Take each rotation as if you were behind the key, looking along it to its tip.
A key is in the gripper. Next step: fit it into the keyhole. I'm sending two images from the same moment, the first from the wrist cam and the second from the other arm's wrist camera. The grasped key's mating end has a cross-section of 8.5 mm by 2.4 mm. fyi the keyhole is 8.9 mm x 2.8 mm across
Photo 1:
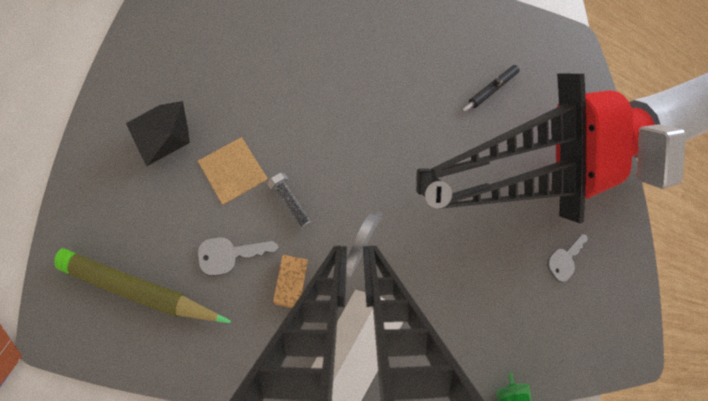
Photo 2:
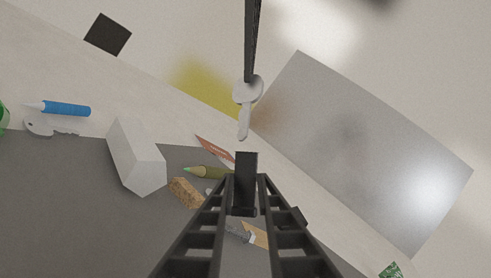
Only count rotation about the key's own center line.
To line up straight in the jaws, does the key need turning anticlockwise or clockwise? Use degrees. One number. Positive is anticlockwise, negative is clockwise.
22
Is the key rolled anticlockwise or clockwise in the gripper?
clockwise
